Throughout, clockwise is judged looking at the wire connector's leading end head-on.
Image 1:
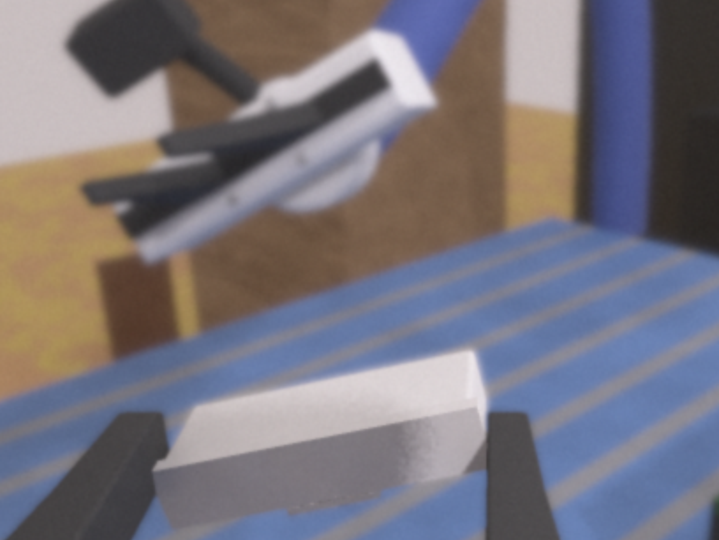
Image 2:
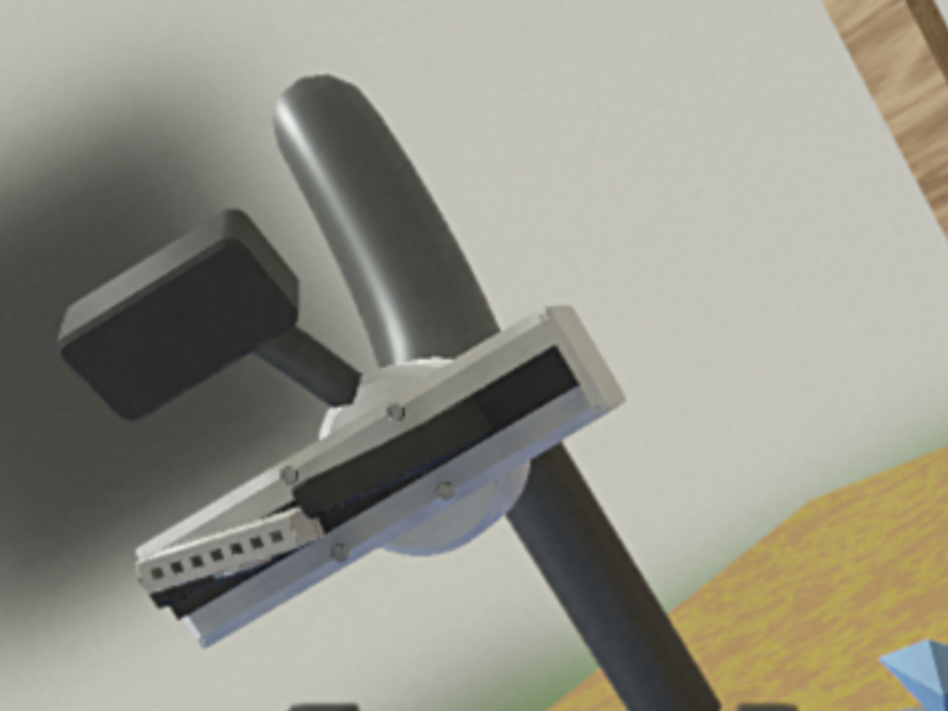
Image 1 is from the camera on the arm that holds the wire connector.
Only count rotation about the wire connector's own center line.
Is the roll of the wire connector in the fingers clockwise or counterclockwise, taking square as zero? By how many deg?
clockwise, 13°
